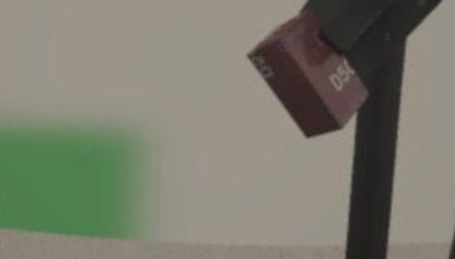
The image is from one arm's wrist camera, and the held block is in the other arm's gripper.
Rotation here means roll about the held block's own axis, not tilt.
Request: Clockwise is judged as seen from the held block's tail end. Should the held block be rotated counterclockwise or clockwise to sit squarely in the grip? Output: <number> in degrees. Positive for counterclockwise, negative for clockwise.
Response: -19
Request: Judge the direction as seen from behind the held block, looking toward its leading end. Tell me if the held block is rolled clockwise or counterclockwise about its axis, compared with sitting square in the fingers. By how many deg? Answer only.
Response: counterclockwise, 19 degrees
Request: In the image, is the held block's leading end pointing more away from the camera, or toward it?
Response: toward
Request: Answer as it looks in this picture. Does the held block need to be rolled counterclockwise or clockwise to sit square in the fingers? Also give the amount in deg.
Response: counterclockwise, 19 degrees
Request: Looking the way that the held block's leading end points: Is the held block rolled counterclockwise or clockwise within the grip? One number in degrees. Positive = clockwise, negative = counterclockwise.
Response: -19
